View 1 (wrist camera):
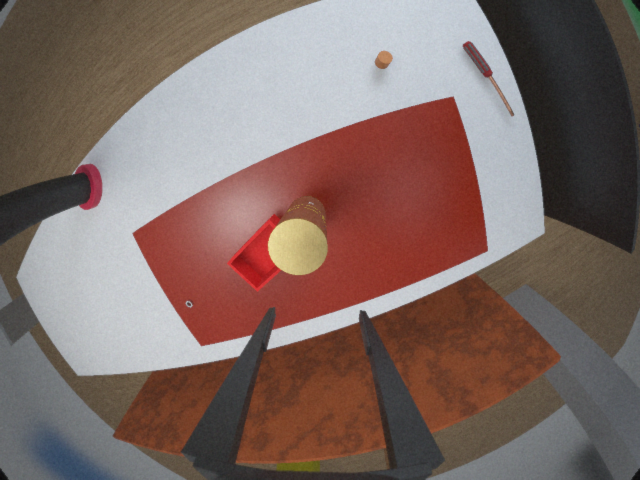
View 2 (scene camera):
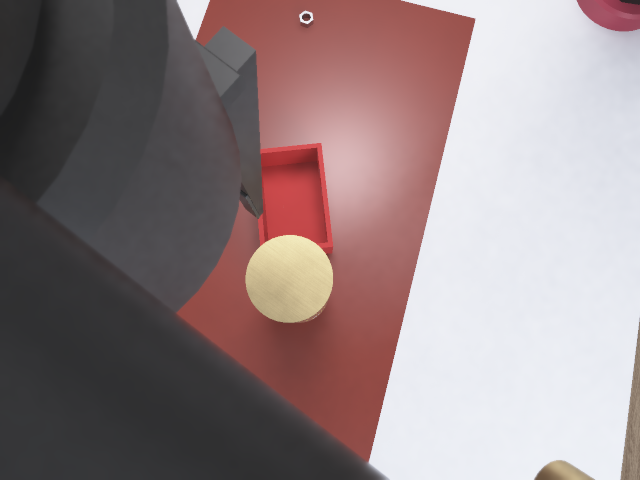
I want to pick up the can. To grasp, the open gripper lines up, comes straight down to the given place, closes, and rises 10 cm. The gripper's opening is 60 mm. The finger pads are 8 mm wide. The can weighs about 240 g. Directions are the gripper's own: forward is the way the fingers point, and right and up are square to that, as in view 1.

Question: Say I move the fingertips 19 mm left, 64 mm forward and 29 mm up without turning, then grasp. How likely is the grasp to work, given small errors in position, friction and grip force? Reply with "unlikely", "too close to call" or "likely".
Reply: likely

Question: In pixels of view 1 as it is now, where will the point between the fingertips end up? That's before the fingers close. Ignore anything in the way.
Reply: (298, 244)

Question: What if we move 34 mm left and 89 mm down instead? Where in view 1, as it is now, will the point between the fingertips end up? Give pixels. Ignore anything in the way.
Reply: (278, 386)

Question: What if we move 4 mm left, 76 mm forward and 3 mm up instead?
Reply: (315, 265)

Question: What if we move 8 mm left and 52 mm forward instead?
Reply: (309, 279)

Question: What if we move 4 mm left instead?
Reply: (311, 313)
